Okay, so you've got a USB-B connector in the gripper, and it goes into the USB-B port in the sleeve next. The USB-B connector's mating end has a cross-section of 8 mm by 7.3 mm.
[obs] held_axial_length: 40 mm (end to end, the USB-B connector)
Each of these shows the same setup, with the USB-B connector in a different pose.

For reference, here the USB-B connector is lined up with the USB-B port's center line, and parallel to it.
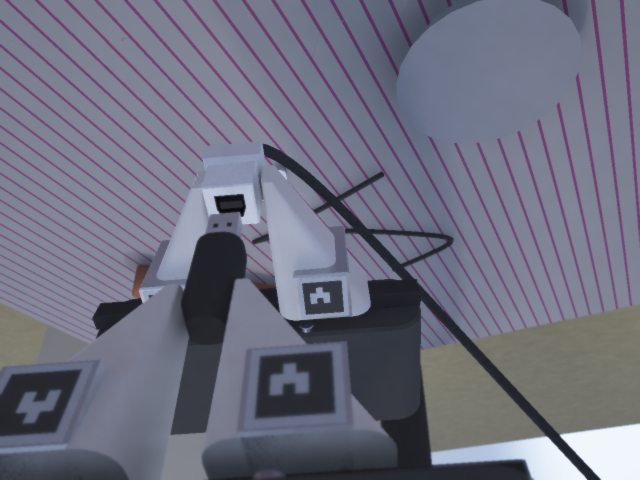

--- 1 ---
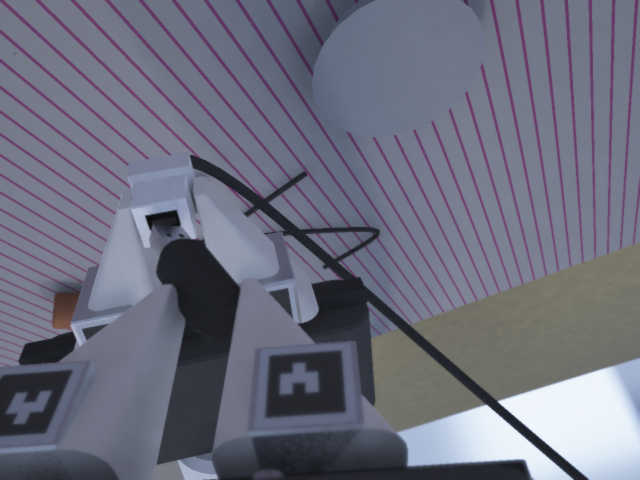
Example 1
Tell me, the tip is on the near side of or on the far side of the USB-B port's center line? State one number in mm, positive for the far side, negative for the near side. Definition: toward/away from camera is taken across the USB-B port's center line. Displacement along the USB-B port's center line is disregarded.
2.2
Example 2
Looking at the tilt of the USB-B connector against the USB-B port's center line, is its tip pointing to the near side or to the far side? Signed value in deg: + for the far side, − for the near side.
6.3
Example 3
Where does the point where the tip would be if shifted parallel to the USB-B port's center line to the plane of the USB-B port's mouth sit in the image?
(164, 231)

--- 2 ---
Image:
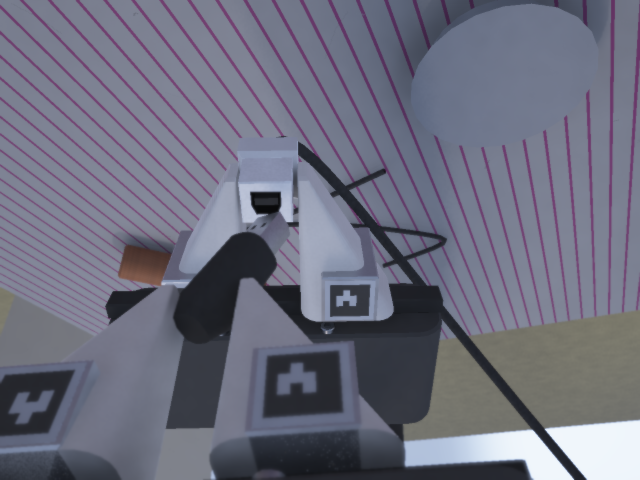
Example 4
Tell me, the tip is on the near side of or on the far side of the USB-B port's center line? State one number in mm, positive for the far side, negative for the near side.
1.2
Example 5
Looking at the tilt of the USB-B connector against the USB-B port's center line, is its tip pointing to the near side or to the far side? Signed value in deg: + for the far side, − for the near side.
-4.7
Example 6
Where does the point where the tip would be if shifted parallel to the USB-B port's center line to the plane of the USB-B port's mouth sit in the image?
(277, 207)

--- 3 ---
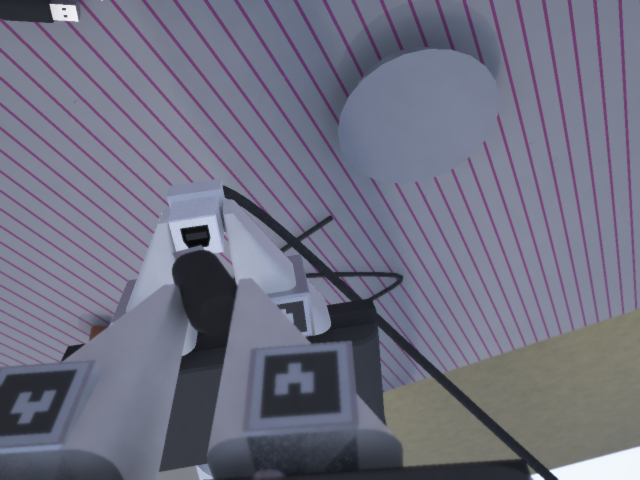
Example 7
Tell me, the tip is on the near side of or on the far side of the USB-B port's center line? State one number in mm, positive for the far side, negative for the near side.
-2.5
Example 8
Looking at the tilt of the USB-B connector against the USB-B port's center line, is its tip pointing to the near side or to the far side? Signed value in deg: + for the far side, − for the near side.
16.8
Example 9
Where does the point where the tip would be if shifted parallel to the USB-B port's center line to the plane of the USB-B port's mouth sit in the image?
(193, 229)

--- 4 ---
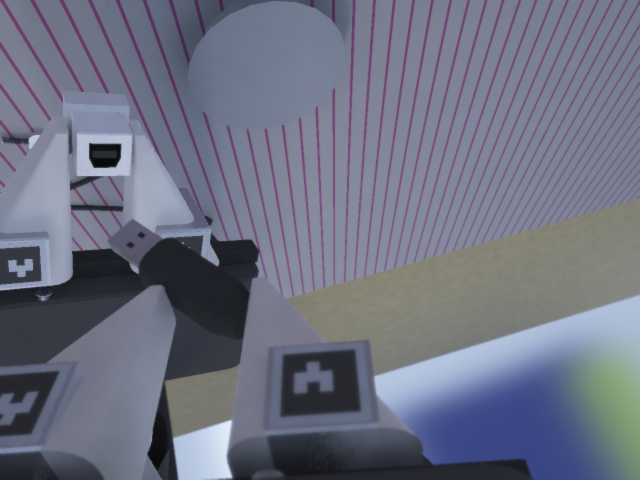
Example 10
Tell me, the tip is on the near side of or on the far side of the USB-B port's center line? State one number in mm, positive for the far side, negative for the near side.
5.5
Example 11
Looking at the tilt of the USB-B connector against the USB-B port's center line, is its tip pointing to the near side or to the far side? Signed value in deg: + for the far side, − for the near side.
-7.2
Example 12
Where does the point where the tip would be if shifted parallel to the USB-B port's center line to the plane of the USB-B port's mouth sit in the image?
(105, 173)

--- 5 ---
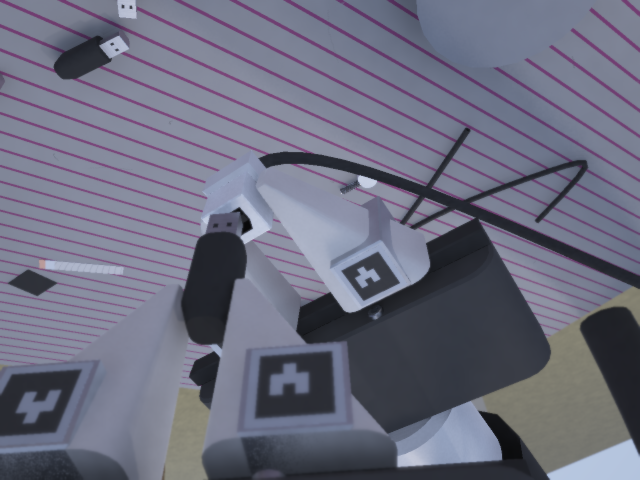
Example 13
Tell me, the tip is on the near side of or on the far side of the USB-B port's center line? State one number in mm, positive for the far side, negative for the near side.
-0.8
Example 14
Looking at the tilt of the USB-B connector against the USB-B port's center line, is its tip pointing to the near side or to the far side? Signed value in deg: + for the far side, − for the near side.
-1.9
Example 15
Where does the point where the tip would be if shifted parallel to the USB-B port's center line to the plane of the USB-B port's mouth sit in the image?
(228, 219)

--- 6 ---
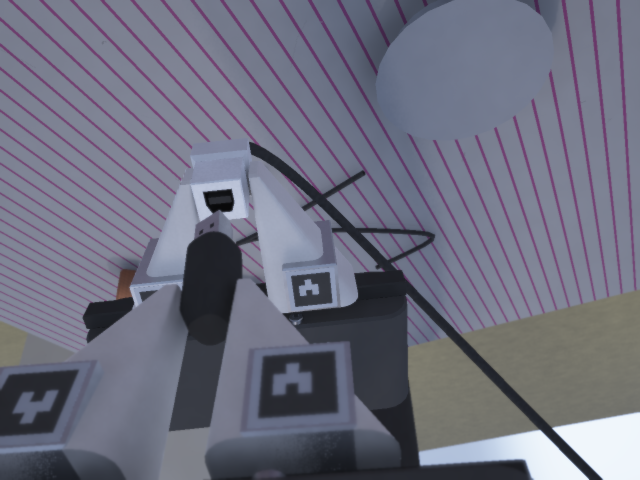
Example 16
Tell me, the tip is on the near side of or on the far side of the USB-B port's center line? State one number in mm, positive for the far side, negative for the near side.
0.0
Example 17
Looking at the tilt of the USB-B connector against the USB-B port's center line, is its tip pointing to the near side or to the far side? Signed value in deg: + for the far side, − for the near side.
1.2
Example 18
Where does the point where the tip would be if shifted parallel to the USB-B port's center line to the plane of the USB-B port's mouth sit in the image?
(219, 201)

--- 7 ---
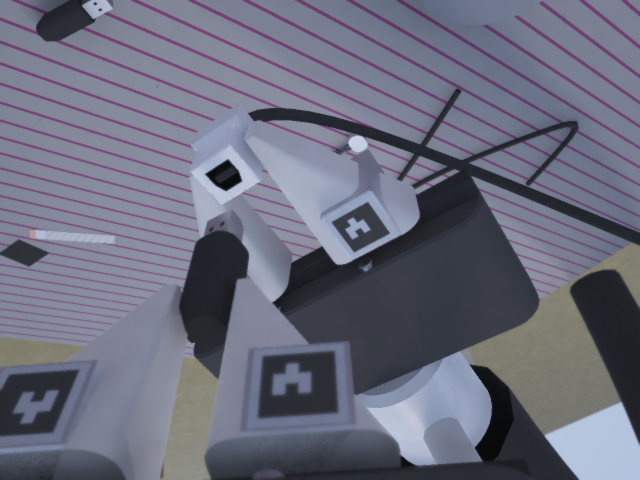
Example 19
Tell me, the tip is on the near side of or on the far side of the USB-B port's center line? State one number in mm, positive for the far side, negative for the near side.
8.5
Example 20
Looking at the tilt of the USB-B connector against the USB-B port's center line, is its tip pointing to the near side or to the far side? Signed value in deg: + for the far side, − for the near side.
0.5
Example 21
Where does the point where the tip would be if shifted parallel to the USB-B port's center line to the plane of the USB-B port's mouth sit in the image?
(231, 204)
